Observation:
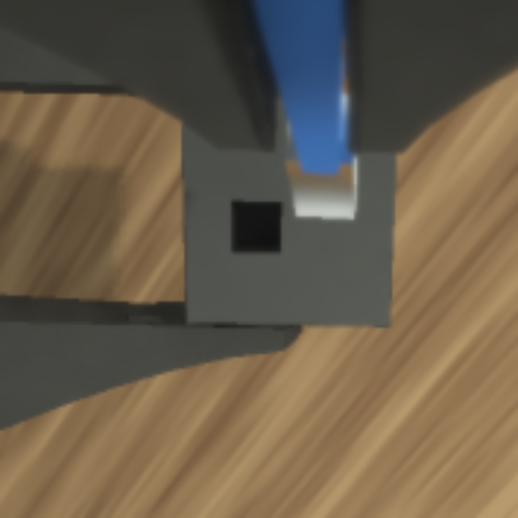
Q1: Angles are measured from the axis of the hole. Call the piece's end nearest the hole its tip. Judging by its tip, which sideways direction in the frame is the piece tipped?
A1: Right
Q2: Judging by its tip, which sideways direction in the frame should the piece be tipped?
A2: Left
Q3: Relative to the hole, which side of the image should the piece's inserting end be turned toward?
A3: Left
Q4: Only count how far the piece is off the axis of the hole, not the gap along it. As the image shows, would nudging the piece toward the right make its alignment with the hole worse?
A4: Yes
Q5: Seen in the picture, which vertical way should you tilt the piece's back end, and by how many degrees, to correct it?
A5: Down, 18°
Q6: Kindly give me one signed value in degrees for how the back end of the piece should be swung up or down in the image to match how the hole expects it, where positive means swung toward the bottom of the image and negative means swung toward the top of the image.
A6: +18°
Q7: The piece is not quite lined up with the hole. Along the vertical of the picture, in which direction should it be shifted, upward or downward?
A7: Downward
